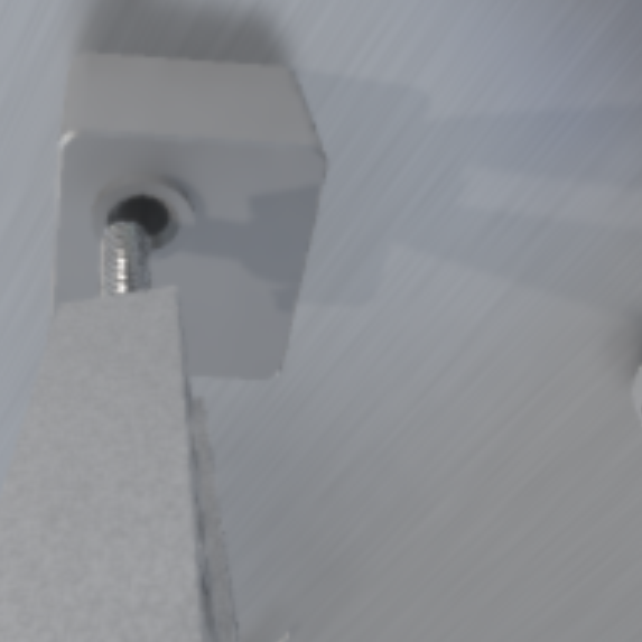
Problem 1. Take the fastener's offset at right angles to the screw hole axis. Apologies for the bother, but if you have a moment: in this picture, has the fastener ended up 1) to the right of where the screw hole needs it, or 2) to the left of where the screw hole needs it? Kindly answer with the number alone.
2

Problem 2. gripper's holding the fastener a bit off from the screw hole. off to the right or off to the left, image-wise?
to the left

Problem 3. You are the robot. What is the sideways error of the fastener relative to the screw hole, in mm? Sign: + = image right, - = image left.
-3 mm

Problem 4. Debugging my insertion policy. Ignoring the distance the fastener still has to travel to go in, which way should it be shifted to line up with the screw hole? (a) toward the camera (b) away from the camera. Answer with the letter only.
a

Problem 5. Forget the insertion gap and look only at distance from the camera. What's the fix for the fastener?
Move it toward the camera.
